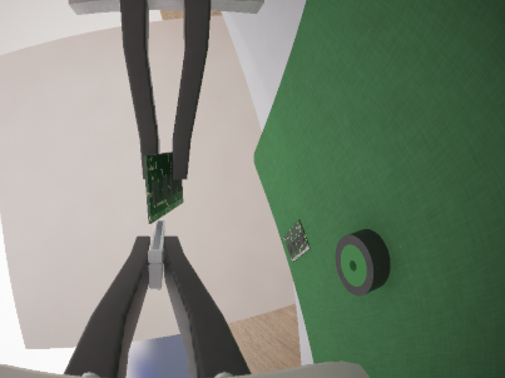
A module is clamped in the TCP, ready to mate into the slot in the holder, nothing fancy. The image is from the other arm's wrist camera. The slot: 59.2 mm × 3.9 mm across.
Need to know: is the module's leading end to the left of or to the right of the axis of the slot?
right
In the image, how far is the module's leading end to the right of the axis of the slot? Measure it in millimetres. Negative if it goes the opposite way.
6.1
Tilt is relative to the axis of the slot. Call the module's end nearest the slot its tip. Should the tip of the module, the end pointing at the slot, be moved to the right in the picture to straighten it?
No
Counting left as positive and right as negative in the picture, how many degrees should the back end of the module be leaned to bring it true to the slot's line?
-4°
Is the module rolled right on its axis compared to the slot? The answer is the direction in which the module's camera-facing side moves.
no
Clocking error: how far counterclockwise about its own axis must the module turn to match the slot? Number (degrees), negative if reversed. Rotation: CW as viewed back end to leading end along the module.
20
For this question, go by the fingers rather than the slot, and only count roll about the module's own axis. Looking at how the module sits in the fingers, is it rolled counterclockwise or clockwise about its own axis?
clockwise
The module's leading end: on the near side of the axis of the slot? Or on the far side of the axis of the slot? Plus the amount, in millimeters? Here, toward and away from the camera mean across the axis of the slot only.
Unclear from this view: somewhere between 3.0 mm to the far side and 14.0 mm to the far side. A closer look or another angle would help.
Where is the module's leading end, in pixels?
(168, 212)
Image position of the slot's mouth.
(158, 232)
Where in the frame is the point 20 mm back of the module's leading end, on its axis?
(166, 180)
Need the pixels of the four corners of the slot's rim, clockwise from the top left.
(157, 220), (163, 220), (159, 249), (151, 249)
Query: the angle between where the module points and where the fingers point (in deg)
4°
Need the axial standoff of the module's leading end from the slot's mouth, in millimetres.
11.9 mm
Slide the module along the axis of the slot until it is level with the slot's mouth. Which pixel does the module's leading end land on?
(168, 230)
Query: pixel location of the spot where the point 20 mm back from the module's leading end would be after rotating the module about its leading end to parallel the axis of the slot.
(168, 180)
